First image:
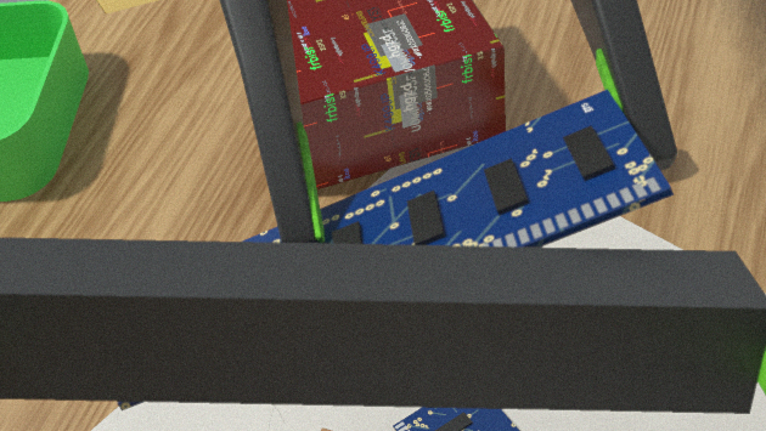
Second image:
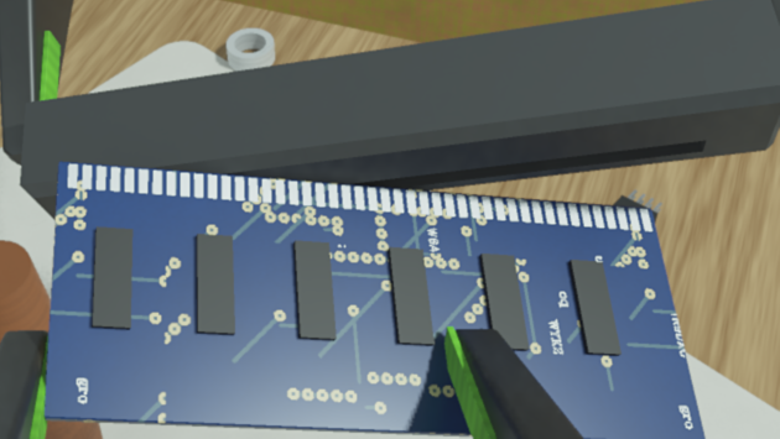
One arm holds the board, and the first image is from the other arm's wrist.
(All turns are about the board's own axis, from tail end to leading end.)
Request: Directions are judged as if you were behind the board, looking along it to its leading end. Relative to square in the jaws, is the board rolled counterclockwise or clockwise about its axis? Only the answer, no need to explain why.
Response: Clockwise

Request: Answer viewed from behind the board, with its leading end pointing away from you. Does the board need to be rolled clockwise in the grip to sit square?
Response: No

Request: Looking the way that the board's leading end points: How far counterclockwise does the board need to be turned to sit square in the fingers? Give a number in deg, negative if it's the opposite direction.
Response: 10.6
